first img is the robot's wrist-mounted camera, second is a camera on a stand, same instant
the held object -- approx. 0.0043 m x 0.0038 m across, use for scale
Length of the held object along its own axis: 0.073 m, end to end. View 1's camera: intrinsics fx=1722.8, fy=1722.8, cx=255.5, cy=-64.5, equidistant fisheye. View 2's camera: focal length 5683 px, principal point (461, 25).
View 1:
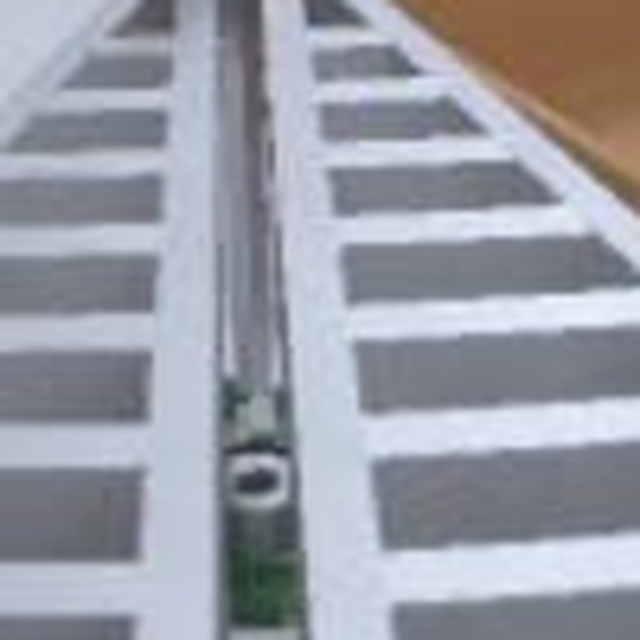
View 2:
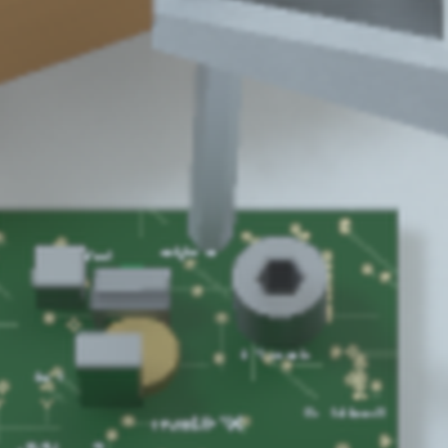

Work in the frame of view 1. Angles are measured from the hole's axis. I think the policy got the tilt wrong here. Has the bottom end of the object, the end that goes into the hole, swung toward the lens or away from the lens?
away
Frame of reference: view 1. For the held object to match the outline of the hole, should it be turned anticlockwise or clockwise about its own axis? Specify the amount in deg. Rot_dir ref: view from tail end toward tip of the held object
Hard to tell from this view: probably between 15° clockwise and 14° anticlockwise. A closer look or another angle would help.
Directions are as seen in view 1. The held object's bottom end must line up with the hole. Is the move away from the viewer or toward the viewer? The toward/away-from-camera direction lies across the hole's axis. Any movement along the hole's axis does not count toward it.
toward
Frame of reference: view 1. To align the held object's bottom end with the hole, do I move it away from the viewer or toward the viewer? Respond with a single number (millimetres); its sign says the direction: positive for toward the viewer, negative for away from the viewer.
+6
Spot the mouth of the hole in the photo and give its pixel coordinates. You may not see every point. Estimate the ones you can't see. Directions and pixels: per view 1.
(256, 480)
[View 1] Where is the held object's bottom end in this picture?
(253, 385)
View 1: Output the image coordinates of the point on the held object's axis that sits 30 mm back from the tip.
(243, 117)
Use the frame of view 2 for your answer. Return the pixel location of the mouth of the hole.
(280, 276)
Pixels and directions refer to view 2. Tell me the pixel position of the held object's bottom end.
(210, 235)
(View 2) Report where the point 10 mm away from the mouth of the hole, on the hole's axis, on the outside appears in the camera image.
(278, 218)
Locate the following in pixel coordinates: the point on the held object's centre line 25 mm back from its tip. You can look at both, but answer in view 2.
(218, 84)
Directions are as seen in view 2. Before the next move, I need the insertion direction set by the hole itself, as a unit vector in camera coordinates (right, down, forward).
[-0.01, 0.59, 0.81]
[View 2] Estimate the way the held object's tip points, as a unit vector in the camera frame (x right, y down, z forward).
[-0.07, 0.59, 0.81]
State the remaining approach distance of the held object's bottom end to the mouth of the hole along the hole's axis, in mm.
7 mm
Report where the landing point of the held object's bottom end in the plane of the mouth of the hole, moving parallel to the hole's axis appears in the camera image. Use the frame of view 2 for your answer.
(212, 275)
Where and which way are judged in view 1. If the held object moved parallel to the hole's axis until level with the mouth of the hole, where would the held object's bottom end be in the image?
(255, 442)
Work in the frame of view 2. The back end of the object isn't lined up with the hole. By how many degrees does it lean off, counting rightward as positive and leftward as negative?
+3°
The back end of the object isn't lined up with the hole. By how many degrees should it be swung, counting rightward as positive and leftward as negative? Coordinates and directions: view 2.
-3°
